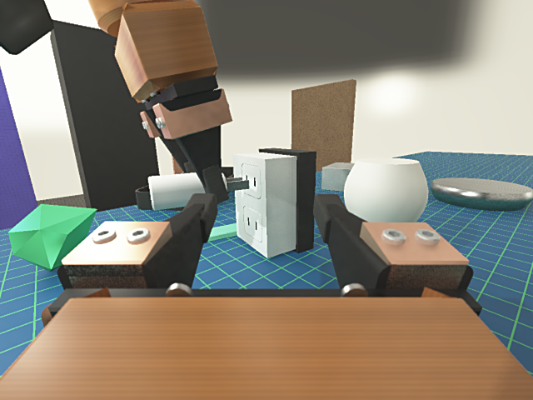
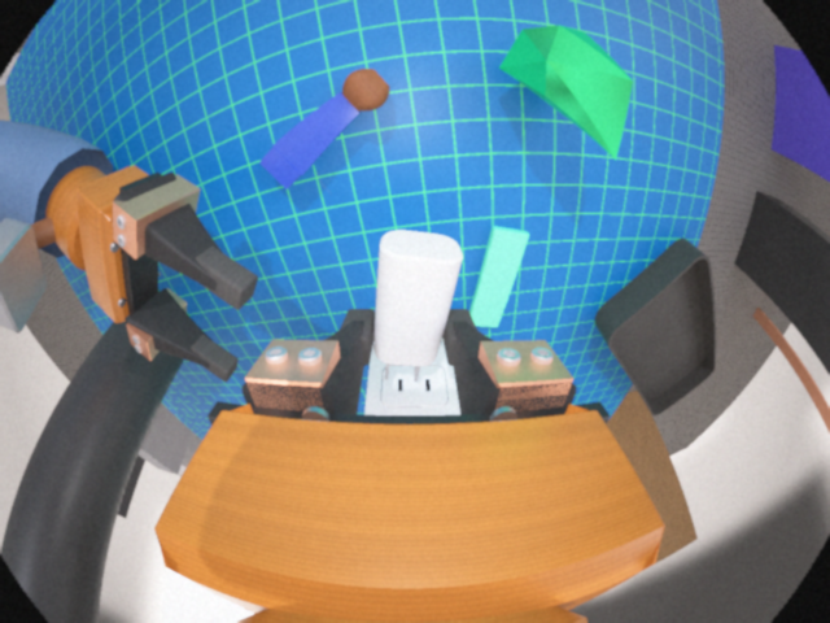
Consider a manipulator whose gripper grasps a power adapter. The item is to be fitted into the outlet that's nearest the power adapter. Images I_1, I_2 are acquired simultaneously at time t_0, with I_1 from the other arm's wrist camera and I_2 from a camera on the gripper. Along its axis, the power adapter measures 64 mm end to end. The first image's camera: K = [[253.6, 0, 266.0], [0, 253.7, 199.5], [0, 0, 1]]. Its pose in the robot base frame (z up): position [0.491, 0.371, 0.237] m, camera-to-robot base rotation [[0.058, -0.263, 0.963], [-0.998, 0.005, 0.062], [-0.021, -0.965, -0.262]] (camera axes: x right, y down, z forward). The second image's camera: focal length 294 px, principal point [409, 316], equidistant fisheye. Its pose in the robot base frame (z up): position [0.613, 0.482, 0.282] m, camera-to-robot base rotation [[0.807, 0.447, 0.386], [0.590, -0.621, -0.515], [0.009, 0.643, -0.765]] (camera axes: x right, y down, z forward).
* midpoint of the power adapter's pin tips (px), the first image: [245, 182]
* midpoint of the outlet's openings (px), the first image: [250, 180]
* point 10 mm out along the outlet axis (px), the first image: [238, 182]
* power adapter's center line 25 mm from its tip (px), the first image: [211, 186]
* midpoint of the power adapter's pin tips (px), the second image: [400, 376]
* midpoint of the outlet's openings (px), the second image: [414, 384]
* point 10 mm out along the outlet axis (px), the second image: [414, 371]
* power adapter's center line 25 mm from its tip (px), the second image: [407, 335]
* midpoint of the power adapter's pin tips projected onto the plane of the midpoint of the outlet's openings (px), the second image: [401, 385]
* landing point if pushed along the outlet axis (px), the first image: [254, 181]
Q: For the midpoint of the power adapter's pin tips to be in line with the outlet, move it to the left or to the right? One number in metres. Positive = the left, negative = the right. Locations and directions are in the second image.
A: -0.006
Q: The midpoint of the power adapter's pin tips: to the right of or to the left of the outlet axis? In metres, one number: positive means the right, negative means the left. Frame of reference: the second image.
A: -0.006
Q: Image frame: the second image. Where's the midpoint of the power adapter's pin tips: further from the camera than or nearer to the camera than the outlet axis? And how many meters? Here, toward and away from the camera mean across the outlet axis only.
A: 0.001 m nearer
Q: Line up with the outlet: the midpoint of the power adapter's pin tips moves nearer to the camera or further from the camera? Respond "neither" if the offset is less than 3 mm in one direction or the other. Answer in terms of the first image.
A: further
